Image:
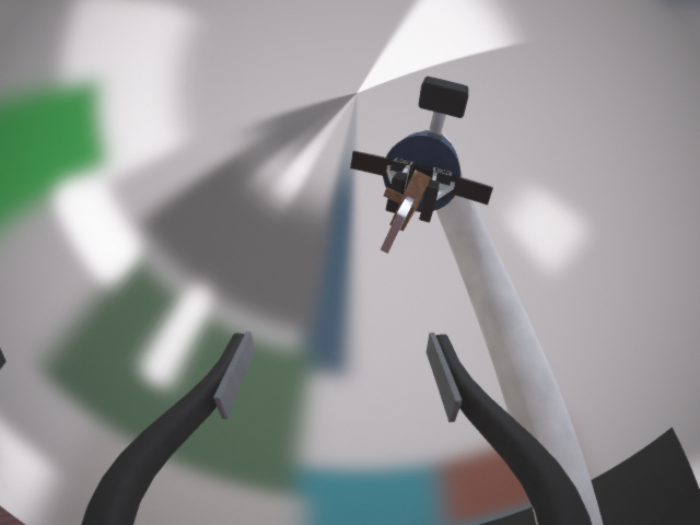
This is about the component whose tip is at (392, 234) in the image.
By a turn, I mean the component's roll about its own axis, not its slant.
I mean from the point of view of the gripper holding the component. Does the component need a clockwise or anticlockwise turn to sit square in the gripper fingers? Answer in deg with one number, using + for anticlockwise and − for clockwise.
-10.9
